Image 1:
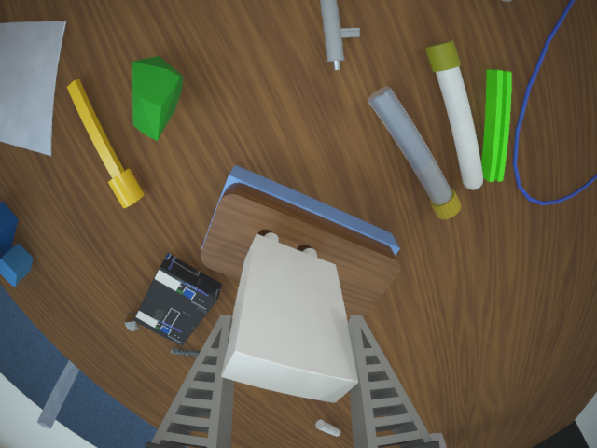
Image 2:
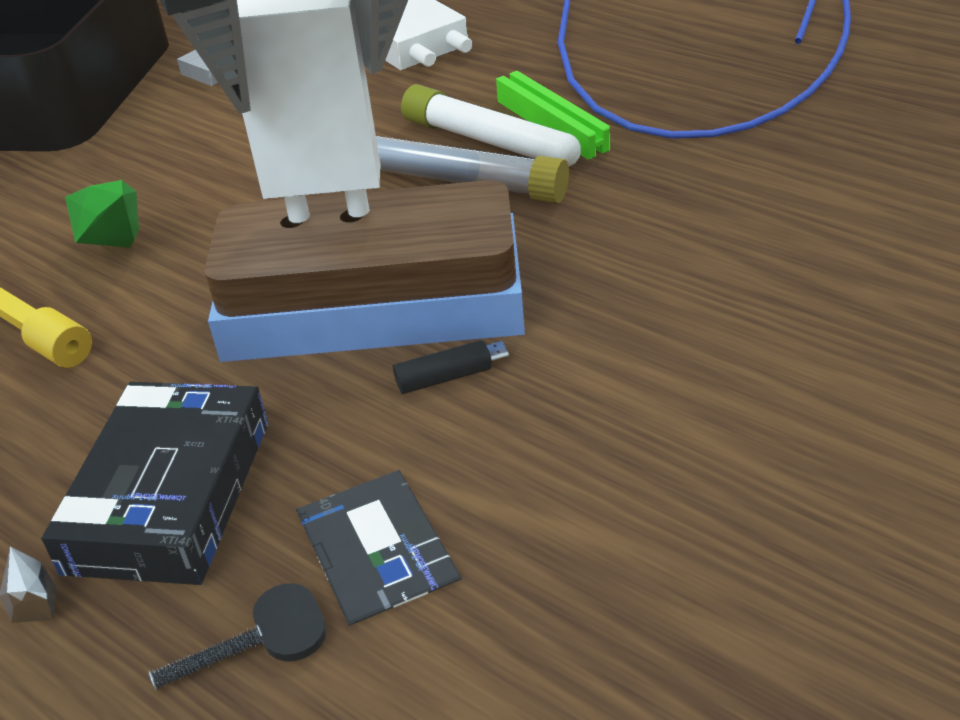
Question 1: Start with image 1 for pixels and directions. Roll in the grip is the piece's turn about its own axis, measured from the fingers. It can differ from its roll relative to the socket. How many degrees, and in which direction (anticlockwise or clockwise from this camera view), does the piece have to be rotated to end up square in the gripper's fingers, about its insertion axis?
24.7°, anticlockwise
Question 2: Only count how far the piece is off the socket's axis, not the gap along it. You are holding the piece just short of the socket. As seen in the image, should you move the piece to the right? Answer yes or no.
No
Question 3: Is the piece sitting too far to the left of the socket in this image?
No
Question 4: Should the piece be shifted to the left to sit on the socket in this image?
Yes
